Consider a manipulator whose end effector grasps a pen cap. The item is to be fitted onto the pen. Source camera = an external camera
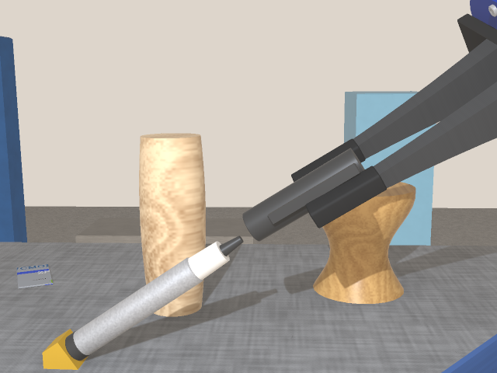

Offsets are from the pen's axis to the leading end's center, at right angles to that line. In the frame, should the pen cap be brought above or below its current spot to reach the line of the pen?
Below
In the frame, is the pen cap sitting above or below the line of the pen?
Above
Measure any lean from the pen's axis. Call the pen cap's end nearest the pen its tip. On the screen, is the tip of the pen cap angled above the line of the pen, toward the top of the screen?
Yes
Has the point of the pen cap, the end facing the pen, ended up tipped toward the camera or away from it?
Away from it
